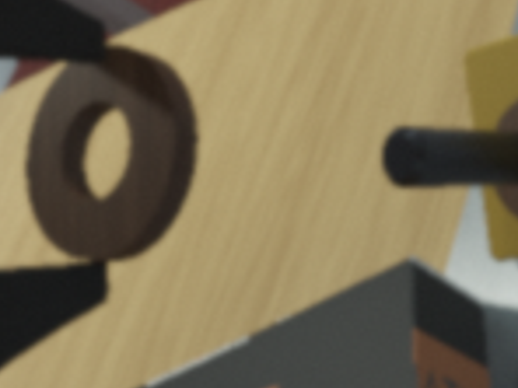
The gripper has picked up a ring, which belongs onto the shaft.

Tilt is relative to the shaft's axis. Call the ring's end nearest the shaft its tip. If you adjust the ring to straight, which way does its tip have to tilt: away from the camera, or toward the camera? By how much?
Toward the camera, 15 degrees
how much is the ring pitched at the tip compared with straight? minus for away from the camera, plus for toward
-15°
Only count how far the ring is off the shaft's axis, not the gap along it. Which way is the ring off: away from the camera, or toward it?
away
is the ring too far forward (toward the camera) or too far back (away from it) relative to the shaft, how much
too far back, 1.8 mm
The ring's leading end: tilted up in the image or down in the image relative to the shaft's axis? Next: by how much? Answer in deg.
down, 8 degrees
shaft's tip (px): (397, 156)
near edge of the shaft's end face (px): (415, 157)
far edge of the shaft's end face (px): (380, 156)
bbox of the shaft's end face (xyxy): [380, 133, 415, 180]
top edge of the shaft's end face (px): (397, 133)
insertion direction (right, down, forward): [0.74, -0.03, 0.67]
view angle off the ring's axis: 46 degrees
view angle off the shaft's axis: 43 degrees
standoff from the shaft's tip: 53.0 mm
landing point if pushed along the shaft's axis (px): (389, 157)
